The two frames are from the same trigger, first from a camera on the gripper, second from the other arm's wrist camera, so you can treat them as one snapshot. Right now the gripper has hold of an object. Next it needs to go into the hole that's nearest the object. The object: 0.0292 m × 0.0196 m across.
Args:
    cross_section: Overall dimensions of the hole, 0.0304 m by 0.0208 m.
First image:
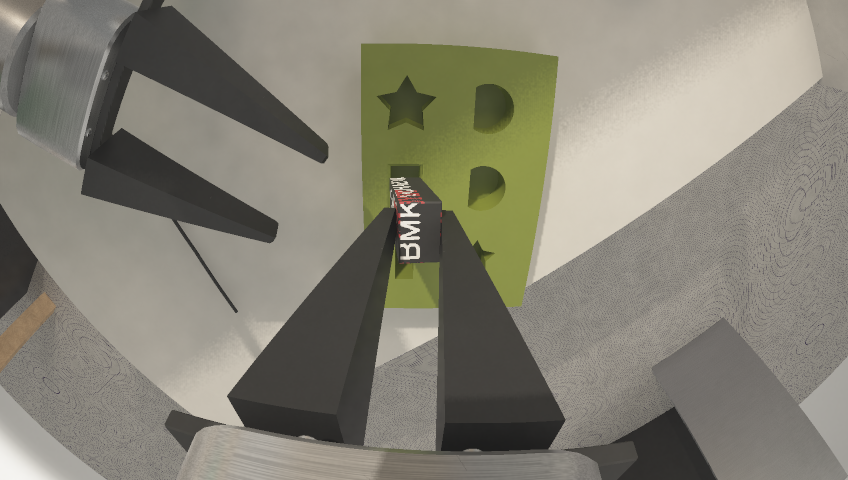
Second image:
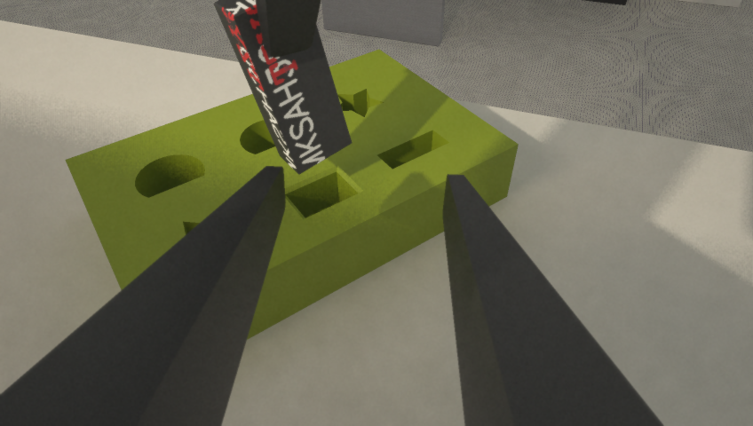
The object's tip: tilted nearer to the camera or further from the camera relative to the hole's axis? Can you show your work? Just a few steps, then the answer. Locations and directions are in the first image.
Tip at (404, 199)
50 mm back along its center line: (413, 219)
If it were straight, that would be at (404, 233)
The difference has a component of 13.9 px nearer to the camera
At about 1.73 px/mm, that's 13.9 / 1.73 = 8.0 mm
Its tail end leans asin(8.0 / 50) = 9° that way, so its tip points further from the camera
Answer: further
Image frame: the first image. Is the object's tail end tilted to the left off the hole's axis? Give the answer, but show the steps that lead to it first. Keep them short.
Tip at (404, 199)
50 mm back along its center line: (413, 219)
If it were straight, that would be at (404, 233)
The difference has a component of 9.2 px to the right
At about 1.91 px/mm, that's 9.2 / 1.91 = 4.8 mm
Its tail end leans asin(4.8 / 50) = 6° that way, so its tip points to the left
Answer: no
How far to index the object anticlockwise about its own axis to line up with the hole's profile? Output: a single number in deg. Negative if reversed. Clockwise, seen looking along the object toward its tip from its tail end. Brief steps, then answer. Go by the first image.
Across its tip, its midline runs from (390, 200) to (418, 199)
Matched to the hole, that would run from (390, 200) to (418, 199)
So it's rolled about 0°
Answer: 0
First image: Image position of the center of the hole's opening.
(404, 187)
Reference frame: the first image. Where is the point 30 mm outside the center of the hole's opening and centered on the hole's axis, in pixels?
(404, 202)
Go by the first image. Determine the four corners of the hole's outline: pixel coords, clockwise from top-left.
(390, 166), (420, 167), (418, 207), (390, 206)
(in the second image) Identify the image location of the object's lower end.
(315, 150)
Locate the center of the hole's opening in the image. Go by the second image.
(321, 190)
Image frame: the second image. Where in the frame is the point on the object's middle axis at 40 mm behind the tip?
(288, 76)
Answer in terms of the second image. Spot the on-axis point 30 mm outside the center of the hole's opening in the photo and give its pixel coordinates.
(315, 142)
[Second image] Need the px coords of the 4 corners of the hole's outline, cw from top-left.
(284, 191), (336, 168), (358, 190), (305, 215)
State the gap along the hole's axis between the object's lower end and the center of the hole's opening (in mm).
25.7 mm
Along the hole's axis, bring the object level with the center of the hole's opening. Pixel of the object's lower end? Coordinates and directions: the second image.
(320, 191)
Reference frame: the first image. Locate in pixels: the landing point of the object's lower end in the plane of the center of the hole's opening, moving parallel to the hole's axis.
(404, 186)
